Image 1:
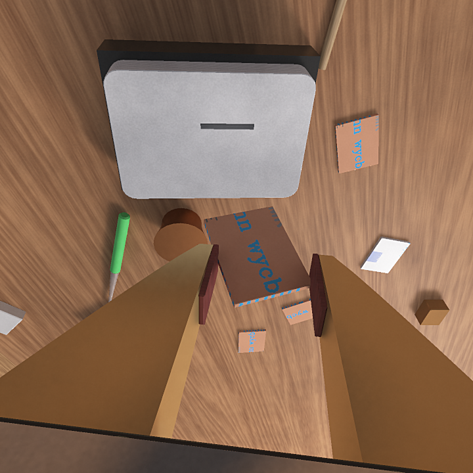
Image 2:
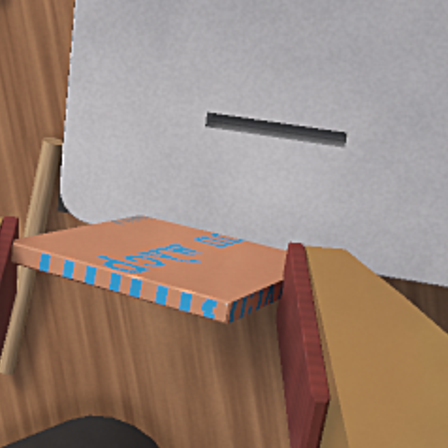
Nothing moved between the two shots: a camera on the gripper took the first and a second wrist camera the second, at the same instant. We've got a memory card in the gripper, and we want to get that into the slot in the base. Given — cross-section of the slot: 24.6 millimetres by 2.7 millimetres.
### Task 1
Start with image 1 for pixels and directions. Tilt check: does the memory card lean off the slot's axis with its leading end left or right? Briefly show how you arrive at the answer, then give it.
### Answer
Leading end at (238, 214)
30 mm back along its center line: (272, 289)
If it were straight, that would be at (247, 281)
The difference has a component of 23.4 px right
At about 3.6 px/mm, that's 23.4 / 3.6 = 6.5 mm
Its back end leans asin(6.5 / 30) = 13° that way, so its leading end points left
Answer: Left
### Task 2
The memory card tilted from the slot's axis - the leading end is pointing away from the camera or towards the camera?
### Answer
Towards
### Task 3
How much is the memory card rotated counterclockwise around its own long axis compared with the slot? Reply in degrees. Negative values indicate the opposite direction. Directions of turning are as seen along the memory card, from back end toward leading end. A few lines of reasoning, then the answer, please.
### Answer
Across its leading end, its midline runs from (203, 221) to (271, 207)
Matched to the slot, that would run from (203, 221) to (271, 207)
So it's rolled about 0°
Answer: 0
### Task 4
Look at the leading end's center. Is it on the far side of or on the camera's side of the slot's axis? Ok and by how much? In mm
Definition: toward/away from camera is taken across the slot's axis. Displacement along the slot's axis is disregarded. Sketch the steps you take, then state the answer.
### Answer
Image 1: leading end at (238, 214), slot at (227, 126)
Image 2: leading end at (229, 244), slot at (275, 129)
Let g be the gap along the axis, d the offset away from image 1's camera, and s the offset to the right in image 1
s ≈ -0.5 mm
In image 1 it looks 28.2 mm out along the axis: 0.41 g + 0.91 d = 28.2
In image 2 it looks 14.9 mm out along the axis: 0.26 g - 0.9 d + 0.35 s = 14.9
Solving: g = 64.6 mm, d = 1.9 mm
Answer: Far side, 1.9 mm
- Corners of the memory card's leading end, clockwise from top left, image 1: (203, 218), (272, 205), (271, 210), (203, 223)
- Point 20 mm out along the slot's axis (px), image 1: (230, 146)
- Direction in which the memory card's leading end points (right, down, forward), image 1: [-0.32, -0.75, 0.58]
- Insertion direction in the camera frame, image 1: [-0.08, -0.65, 0.76]
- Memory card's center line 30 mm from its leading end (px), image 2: (120, 277)
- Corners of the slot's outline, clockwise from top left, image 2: (207, 112), (347, 132), (344, 147), (205, 126)
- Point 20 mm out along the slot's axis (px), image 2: (263, 160)
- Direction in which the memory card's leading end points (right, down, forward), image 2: [0.48, -0.06, 0.87]
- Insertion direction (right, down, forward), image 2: [0.27, -0.30, 0.92]
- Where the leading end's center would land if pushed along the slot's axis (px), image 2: (277, 120)
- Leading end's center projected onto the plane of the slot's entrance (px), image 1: (226, 130)
